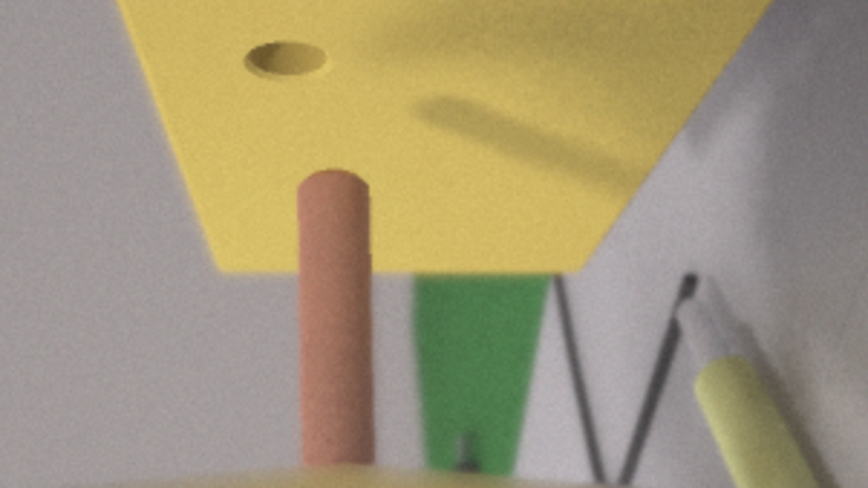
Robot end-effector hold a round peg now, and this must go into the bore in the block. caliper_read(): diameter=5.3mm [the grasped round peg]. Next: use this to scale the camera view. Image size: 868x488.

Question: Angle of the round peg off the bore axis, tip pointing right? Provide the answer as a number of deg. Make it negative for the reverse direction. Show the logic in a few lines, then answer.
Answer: Tip at [333, 181]
10 mm back along its center line: [335, 312]
If it were straight, that would be at [333, 315]
The difference has a component of 2.4 px right
At about 13.83 px/mm, that's 2.4 / 13.83 = 0.2 mm
Its rear end leans asin(0.2 / 10) = 1° that way, so its tip points left
So: -1
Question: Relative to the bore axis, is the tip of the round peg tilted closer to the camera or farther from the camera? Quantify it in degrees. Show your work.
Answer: If it were straight, the round peg would be seen about 70° from end-on
It's seen about 65° from end-on
Its rear end leans 70 - 65 = 5° closer to the camera, so its tip points farther from the camera
So: farther, 5 degrees
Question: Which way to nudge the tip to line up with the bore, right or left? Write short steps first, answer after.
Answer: Tip at [333, 181], bore at [288, 62]
Gap along the axis ≈ 9.1 mm
Pushed straight in, it lands at [333, 61]
Its miss has a component of 45.1 px right
Scale that way ≈ 13.51 px/mm
Offset = 45.1 / 13.51 = 3.3 mm
So: left
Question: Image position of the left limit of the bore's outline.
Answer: [249, 62]
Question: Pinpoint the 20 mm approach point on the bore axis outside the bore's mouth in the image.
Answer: [287, 328]
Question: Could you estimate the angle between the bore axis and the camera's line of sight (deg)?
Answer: 65 degrees
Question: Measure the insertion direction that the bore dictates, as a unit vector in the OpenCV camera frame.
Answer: [0.00, -1.00, 0.08]
